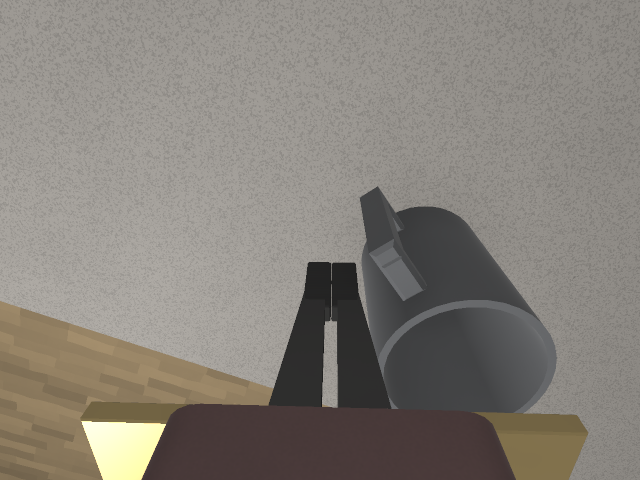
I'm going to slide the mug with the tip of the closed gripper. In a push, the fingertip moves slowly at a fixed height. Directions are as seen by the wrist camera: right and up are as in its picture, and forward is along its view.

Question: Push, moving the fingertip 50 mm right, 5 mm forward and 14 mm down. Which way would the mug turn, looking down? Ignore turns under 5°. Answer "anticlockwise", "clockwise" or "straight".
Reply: clockwise

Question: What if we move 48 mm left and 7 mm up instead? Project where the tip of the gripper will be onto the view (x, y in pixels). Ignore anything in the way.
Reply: (227, 253)

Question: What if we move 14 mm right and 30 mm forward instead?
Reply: (356, 264)

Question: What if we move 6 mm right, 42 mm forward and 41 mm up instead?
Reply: (340, 192)

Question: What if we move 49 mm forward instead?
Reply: (329, 262)
